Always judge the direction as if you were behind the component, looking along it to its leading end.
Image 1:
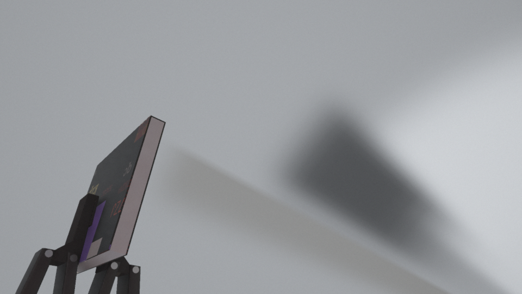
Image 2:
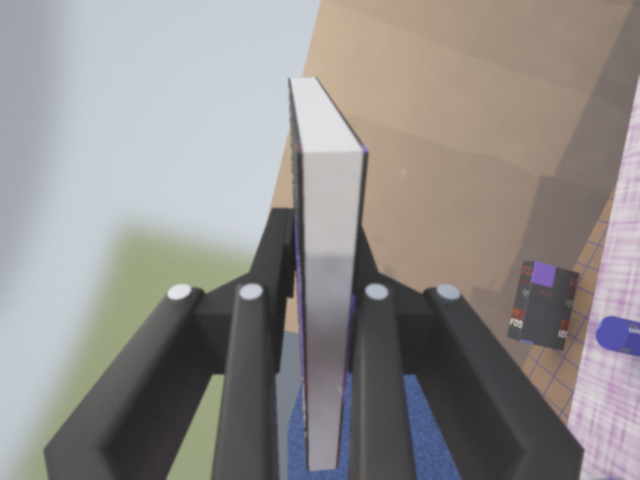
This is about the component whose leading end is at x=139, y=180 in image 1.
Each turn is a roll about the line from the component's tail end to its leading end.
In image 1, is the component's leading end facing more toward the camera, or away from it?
toward
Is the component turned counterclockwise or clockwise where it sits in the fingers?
counterclockwise
